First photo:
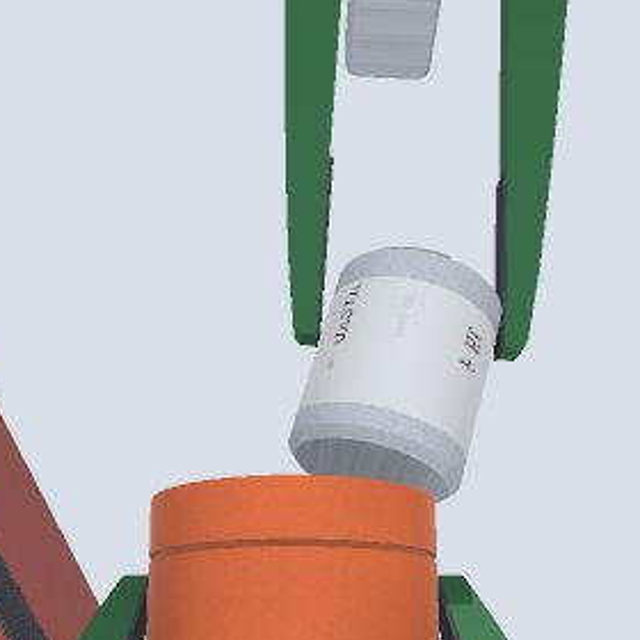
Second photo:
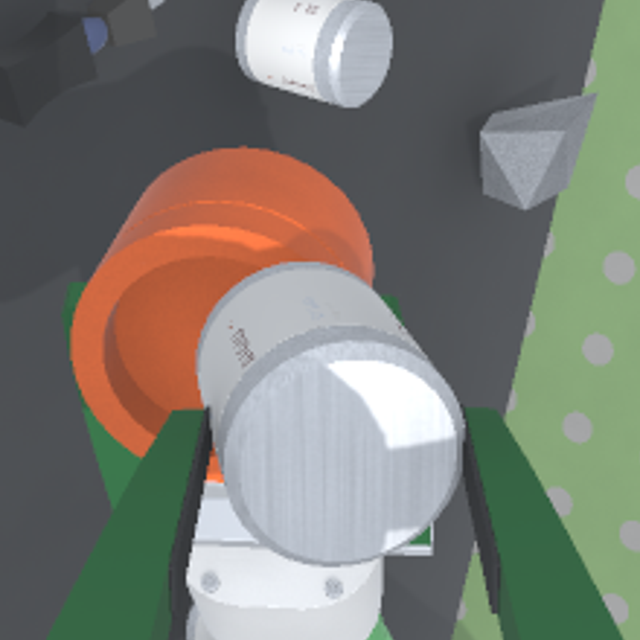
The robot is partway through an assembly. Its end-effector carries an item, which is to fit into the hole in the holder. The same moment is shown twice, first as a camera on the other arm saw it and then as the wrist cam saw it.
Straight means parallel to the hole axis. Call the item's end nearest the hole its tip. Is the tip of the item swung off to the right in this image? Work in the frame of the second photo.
No.
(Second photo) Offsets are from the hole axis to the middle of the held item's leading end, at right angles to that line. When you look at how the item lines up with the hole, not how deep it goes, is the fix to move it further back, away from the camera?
Yes
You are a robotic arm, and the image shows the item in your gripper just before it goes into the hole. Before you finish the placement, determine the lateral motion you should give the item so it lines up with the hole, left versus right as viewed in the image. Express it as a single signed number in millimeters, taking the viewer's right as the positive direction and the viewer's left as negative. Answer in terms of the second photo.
-13 mm
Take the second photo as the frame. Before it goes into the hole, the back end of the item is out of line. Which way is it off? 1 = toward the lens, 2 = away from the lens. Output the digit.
1
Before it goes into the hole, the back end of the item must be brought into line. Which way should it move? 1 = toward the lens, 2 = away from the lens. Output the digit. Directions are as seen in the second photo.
2
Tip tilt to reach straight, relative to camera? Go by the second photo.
12° toward the camera.
